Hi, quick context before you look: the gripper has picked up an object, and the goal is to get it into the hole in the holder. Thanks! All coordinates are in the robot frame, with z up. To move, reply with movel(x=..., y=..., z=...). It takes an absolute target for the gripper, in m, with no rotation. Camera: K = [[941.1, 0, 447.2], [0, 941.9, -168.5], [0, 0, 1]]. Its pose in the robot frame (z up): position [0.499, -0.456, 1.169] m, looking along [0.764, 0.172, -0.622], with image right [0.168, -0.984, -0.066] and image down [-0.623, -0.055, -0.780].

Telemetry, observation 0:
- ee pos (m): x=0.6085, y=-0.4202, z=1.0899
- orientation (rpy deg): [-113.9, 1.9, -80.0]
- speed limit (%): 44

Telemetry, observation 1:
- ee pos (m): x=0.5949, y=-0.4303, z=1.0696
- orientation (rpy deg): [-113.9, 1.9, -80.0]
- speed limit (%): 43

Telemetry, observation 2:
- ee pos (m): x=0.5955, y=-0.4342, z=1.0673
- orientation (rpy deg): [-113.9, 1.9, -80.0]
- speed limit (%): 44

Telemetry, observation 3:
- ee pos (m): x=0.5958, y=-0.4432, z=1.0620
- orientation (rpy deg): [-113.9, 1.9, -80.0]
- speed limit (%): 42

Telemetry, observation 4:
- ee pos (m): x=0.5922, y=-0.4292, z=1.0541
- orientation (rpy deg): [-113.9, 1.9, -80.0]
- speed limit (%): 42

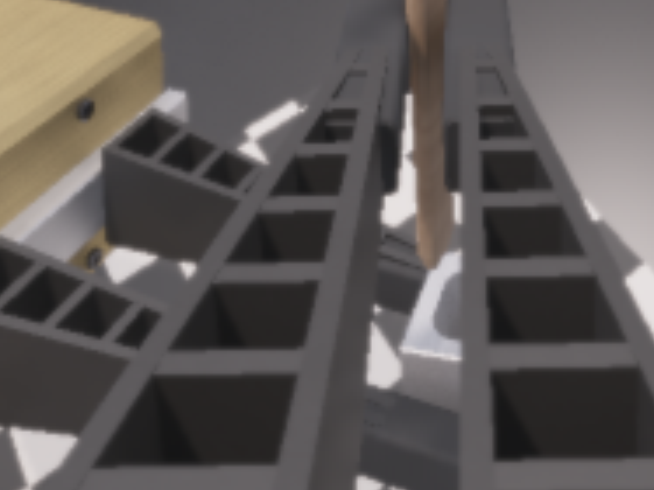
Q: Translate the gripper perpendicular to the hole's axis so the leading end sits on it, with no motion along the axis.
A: movel(x=0.6006, y=-0.4319, z=1.0505)
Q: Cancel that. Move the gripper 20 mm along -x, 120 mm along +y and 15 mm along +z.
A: movel(x=0.5722, y=-0.3092, z=1.0691)
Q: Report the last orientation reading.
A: [-113.9, 1.9, -80.0]
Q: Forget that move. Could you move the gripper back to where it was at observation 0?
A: movel(x=0.6085, y=-0.4202, z=1.0899)
